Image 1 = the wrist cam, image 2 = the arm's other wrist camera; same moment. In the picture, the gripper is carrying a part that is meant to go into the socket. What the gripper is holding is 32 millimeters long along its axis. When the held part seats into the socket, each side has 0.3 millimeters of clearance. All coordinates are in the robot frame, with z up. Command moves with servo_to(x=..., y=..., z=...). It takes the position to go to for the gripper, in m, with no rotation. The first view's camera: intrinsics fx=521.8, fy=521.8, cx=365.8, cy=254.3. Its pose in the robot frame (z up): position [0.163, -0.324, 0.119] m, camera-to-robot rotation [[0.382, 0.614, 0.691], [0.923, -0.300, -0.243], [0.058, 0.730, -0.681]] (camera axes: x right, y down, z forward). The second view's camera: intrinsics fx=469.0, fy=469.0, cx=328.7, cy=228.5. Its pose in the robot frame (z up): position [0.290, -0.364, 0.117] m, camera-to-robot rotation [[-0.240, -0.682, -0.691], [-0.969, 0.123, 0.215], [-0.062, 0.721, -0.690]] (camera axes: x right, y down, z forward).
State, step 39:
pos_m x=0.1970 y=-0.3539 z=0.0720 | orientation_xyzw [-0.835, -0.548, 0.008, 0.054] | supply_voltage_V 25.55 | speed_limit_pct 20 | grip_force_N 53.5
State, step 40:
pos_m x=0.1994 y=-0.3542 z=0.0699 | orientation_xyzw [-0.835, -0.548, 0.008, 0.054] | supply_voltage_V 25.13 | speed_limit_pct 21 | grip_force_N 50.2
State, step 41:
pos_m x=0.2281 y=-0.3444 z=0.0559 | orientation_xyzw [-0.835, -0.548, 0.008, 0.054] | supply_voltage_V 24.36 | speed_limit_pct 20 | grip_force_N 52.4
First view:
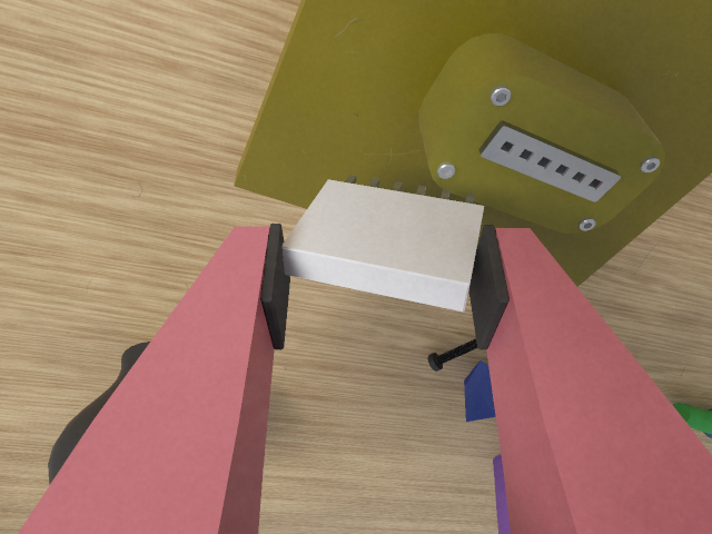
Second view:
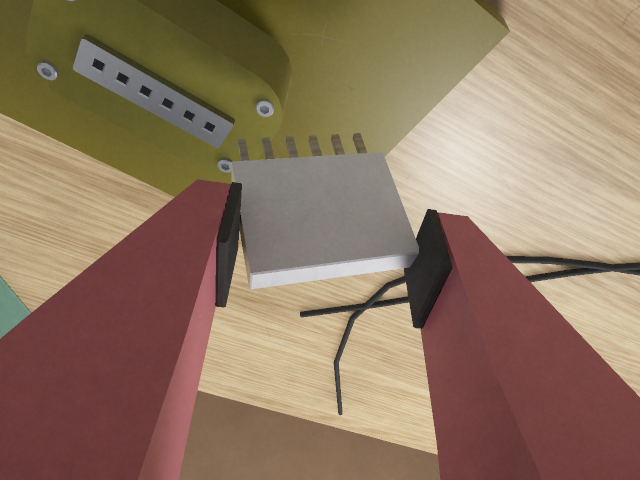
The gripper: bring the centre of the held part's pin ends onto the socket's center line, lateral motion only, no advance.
servo_to(x=0.2409, y=-0.3145, z=0.0559)
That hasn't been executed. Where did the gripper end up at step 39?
x=0.1970 y=-0.3539 z=0.0720
